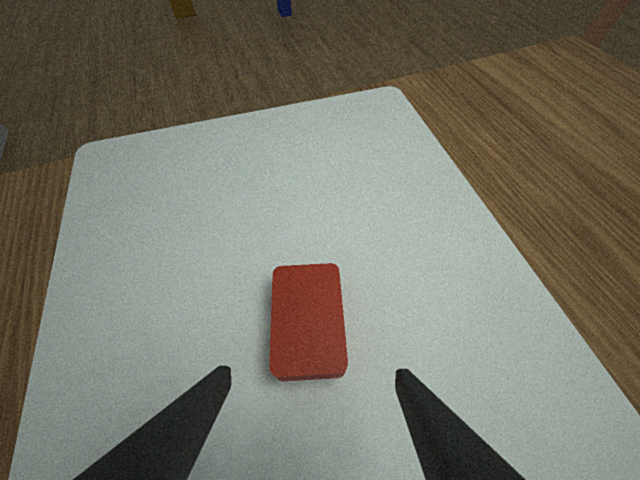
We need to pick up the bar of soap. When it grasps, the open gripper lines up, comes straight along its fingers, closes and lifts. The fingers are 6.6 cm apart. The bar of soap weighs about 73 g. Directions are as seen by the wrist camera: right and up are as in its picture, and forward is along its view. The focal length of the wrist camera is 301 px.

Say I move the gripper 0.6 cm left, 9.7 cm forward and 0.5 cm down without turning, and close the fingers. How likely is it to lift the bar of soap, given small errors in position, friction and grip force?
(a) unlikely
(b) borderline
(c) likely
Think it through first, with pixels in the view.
Open fingertips: (262, 323) and (353, 324)
Their height above the table: 1.2 cm
Way in: clear.
The fingers overlap it by 1.9 cm from their tips.
Width at the pads: 5.1 cm
Once gripped, the pads press on it head-on.
Weight: about 73 g
Center of mass: (308, 319)
The pads can hold that.
Answer: c

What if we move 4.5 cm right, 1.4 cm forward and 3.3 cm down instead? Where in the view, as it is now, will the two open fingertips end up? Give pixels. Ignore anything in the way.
(339, 434) and (487, 437)

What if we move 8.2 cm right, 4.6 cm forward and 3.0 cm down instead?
(402, 394) and (522, 396)

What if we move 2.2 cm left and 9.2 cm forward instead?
(238, 318) and (331, 319)
